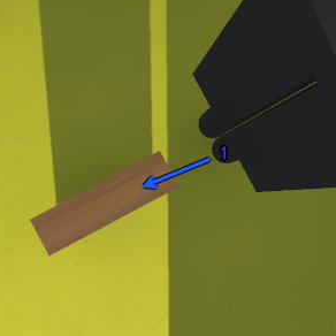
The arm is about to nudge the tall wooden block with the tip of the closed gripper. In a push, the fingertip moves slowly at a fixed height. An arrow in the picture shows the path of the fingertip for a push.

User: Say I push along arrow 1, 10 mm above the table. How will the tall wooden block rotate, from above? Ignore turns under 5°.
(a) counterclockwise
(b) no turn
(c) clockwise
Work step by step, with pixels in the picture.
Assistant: The push goes from [208, 159] to [145, 185].
In the picture, it goes mostly left.
The center of mass is at [104, 202].
The push's line passes through the center of mass.
Pushing left, through the center of mass, slides it with almost no turn.
Answer: b
